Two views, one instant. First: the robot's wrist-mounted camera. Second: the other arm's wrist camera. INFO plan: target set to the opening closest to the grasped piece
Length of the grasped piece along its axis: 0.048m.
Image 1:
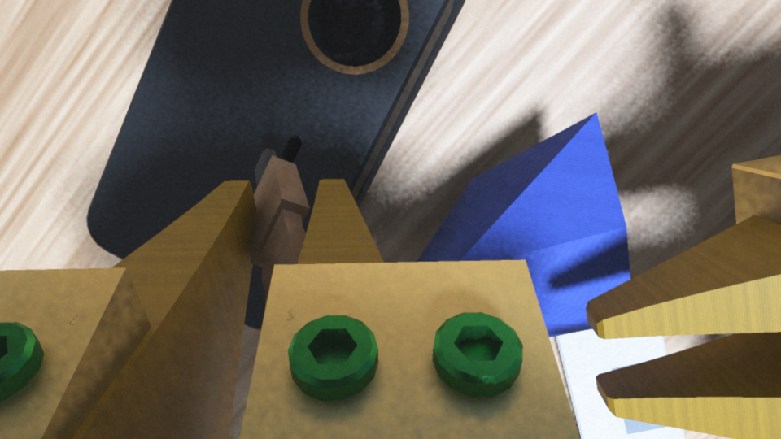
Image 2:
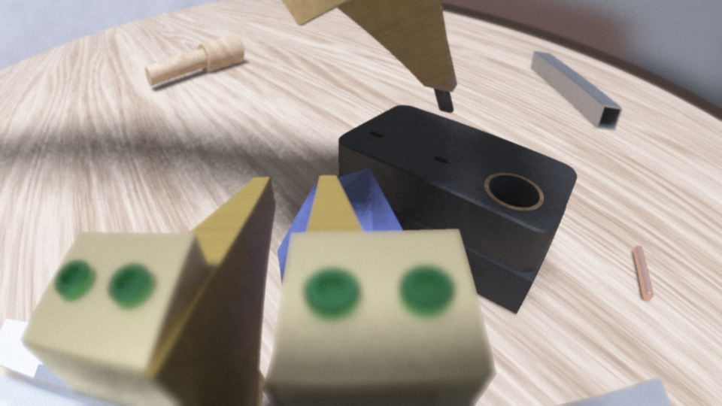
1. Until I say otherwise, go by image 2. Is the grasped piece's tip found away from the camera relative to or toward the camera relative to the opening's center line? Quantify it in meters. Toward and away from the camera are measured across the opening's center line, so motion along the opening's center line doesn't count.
toward, 0.0010 m

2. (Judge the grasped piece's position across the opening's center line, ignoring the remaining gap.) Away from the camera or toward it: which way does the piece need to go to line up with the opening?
away

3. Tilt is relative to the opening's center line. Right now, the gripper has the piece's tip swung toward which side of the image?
Right

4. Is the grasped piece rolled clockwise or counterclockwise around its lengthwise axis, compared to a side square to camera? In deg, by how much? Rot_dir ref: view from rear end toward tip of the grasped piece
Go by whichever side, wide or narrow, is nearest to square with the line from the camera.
Hard to tell from this view: probably between 40° clockwise and 11° clockwise. A closer look or another angle would help.

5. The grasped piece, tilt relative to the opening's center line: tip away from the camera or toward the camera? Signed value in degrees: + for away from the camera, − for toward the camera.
23

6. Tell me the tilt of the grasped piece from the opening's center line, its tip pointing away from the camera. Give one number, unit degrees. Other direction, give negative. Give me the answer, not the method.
23

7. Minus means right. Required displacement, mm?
-0.6 mm

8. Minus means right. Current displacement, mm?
0.6 mm

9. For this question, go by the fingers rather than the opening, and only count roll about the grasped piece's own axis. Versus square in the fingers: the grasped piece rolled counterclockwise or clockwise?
clockwise
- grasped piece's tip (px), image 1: (265, 162)
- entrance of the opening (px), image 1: (291, 150)
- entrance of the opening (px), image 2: (441, 159)
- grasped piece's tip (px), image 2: (446, 109)
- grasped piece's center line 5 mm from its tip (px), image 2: (443, 98)
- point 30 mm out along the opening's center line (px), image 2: (453, 74)
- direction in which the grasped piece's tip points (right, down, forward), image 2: [0.33, 0.52, 0.79]
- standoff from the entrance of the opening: 0.0186 m
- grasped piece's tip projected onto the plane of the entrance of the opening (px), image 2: (438, 160)
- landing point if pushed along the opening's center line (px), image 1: (296, 154)

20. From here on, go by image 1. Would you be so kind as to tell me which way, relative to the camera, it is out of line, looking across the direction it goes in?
Toward the camera

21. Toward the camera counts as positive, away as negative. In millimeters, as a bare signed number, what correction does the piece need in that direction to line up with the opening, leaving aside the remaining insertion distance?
-0.8

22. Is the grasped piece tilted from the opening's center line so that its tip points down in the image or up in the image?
up
